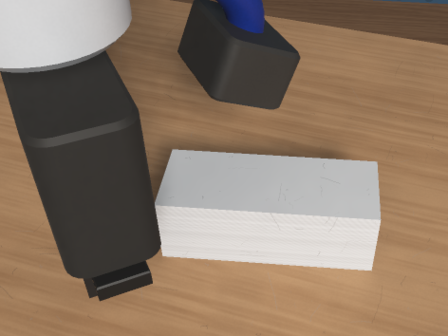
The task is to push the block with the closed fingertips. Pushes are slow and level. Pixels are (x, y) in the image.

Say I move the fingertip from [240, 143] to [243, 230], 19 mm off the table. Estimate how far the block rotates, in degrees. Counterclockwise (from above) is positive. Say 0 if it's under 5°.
46
